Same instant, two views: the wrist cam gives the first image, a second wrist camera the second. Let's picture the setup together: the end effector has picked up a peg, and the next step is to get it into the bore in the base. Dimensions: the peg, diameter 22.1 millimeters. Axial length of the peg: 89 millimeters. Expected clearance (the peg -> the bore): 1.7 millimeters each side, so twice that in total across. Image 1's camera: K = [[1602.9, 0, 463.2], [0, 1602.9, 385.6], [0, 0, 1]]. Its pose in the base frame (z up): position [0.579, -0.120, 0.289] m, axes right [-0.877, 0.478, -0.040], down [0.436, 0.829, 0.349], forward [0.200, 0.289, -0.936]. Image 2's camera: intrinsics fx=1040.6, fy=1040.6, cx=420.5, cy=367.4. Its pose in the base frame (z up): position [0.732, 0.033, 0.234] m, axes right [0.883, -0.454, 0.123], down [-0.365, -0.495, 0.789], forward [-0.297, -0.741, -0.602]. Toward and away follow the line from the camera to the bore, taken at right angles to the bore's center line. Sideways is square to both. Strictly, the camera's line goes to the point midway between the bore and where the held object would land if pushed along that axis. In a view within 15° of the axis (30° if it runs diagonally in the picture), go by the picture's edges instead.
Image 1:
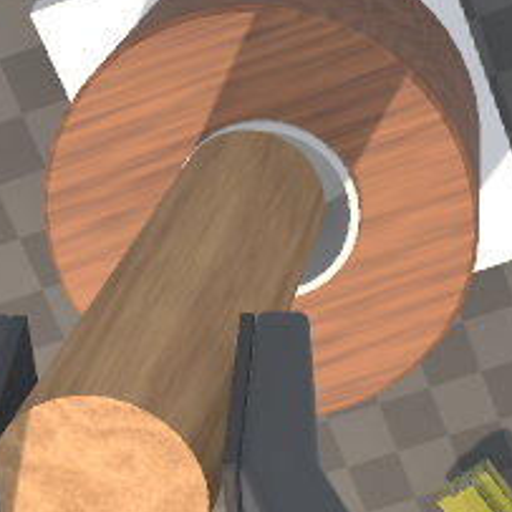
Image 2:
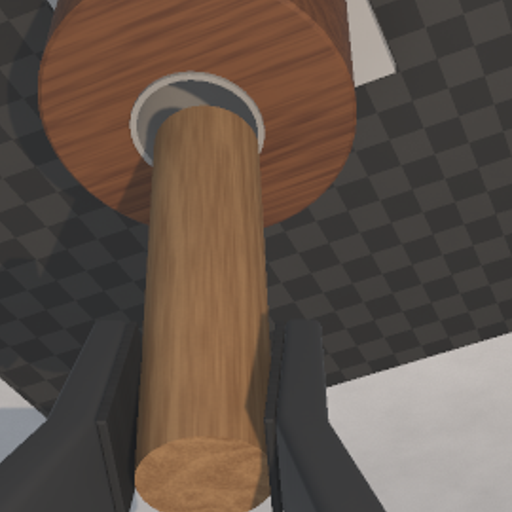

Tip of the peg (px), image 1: (251, 201)
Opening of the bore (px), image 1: (266, 212)
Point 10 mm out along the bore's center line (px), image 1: (257, 235)
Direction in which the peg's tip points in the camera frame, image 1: [0.05, -0.43, 0.90]
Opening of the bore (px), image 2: (197, 132)
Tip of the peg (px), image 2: (207, 149)
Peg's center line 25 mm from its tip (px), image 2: (207, 223)
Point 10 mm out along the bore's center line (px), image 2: (195, 160)
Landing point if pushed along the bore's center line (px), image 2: (207, 142)
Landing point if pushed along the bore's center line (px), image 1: (253, 195)

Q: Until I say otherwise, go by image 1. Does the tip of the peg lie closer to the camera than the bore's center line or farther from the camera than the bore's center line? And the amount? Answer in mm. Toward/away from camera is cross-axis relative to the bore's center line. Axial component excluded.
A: 2 mm closer

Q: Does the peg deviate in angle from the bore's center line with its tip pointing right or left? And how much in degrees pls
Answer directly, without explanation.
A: 2° right

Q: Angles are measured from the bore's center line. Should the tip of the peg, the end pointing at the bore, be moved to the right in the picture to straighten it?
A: No

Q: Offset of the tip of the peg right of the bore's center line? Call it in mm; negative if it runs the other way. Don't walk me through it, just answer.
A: -3

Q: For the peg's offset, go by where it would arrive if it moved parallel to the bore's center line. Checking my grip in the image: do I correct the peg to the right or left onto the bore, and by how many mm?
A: Right, 3 mm

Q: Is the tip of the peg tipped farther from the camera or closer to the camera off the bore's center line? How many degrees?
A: 1° closer

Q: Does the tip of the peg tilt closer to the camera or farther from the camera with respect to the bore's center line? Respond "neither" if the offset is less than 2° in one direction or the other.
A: neither

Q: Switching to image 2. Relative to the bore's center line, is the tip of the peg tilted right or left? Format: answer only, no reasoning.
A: Left

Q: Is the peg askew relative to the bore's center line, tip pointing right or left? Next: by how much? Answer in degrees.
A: 2° left
